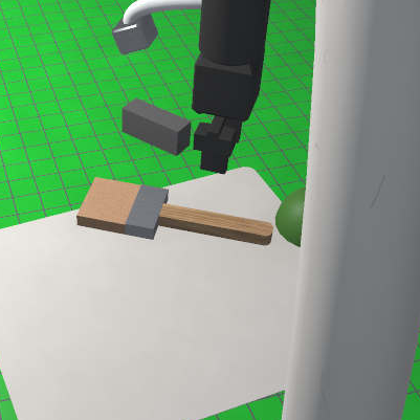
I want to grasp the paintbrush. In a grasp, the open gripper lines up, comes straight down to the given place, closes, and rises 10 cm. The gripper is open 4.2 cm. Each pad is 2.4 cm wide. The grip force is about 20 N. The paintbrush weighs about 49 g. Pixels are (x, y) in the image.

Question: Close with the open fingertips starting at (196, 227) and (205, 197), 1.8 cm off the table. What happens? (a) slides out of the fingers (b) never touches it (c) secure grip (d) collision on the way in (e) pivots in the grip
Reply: b
